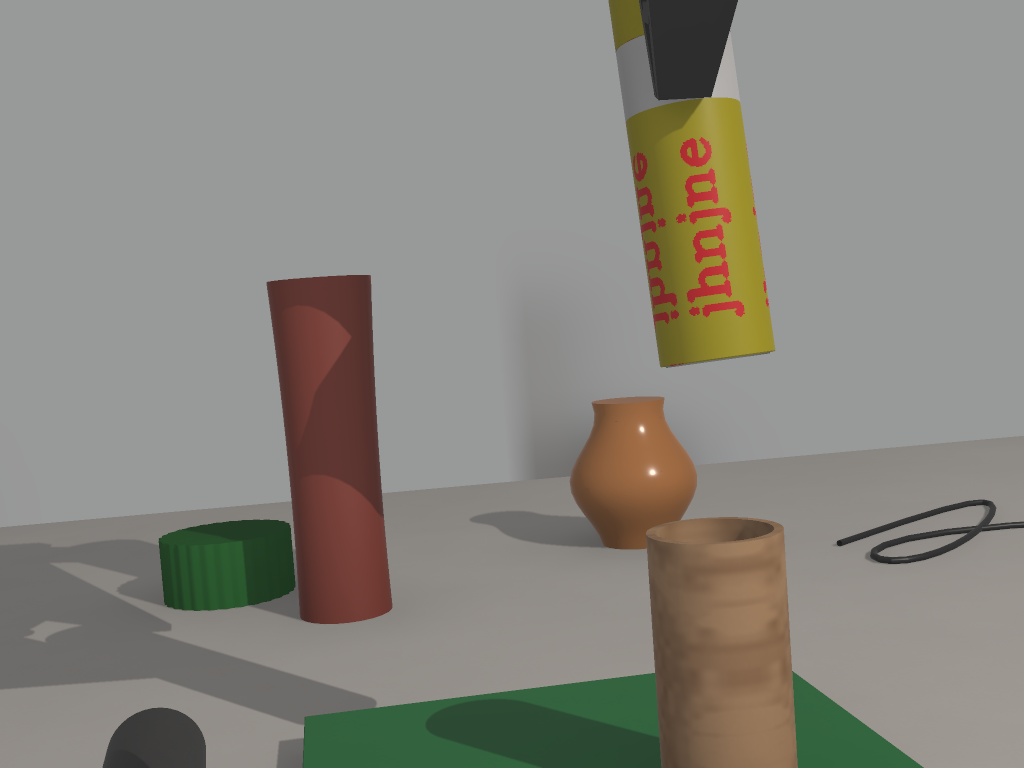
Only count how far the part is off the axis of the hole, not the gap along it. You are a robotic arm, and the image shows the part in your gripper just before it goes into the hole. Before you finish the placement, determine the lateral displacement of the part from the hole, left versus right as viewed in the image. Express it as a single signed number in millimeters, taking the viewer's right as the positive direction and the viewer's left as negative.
+2 mm
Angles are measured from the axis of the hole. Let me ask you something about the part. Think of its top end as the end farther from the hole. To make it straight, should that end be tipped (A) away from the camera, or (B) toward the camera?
B
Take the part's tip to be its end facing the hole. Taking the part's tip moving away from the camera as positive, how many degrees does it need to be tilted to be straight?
3°
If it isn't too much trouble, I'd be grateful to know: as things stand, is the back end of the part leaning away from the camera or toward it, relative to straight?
Away
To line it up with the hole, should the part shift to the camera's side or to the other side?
the other side
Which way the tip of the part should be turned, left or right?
It should be turned to the left.
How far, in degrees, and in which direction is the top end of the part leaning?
4° to the left
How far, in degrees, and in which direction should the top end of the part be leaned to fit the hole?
4° to the right
